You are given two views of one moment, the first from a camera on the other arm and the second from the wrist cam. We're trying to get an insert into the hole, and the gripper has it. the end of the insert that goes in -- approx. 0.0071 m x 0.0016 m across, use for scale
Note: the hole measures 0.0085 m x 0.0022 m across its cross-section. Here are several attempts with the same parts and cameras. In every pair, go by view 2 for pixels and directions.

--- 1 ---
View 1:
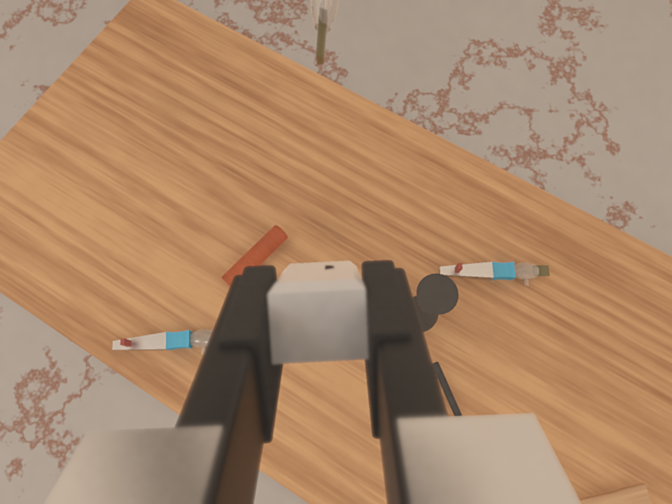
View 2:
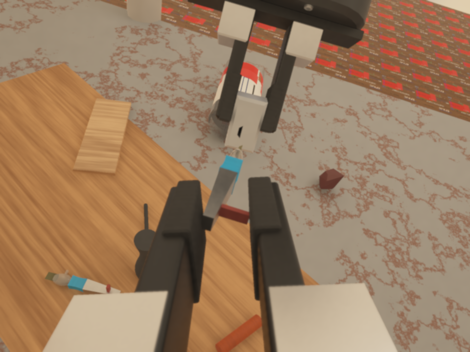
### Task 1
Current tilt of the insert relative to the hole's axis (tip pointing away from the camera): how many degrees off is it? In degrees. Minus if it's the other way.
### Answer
1

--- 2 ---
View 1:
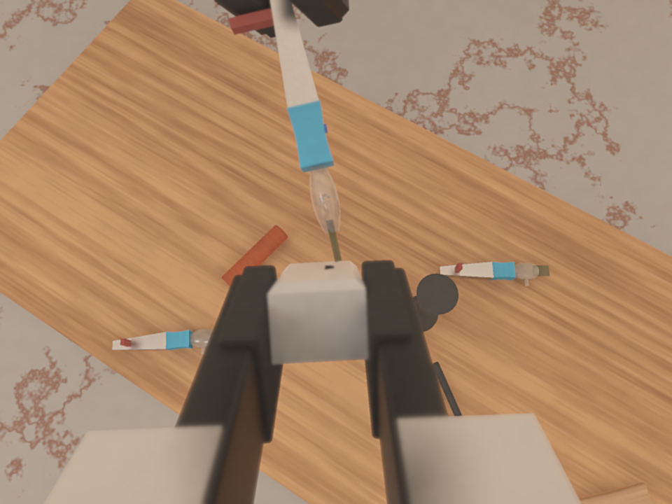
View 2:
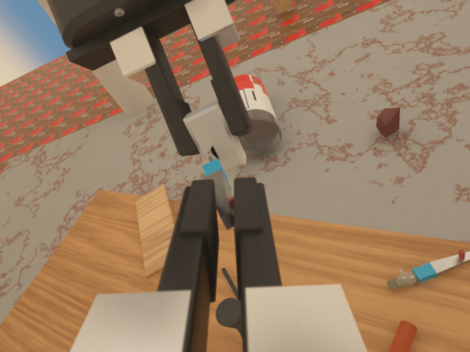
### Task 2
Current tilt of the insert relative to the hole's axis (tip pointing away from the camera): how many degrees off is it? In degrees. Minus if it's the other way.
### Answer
4

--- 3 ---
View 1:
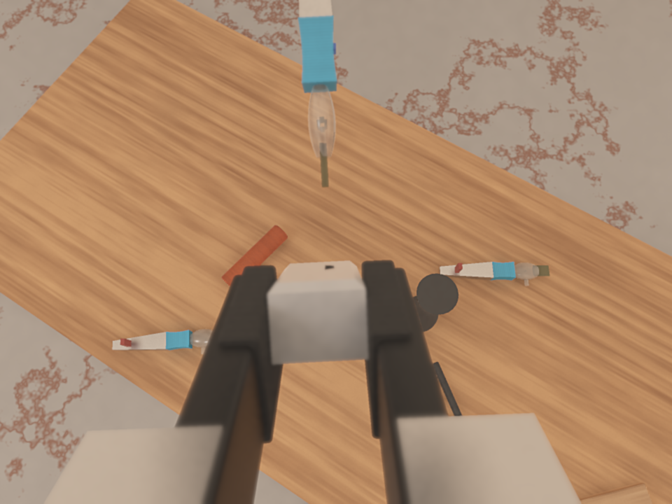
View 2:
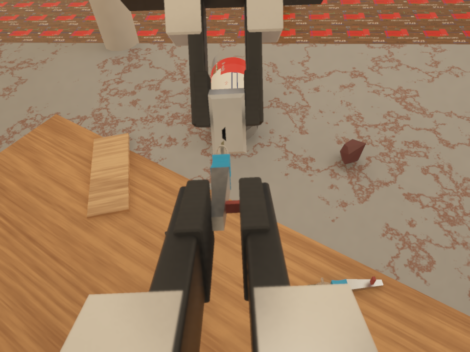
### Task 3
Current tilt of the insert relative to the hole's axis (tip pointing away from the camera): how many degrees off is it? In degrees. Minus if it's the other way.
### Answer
0

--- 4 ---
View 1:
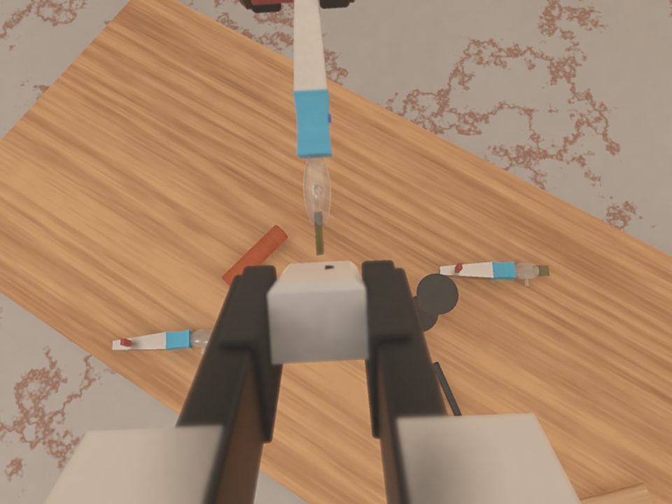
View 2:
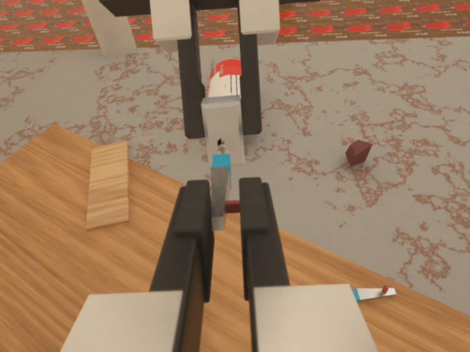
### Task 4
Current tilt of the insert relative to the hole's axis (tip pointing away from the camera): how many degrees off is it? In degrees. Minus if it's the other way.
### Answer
0
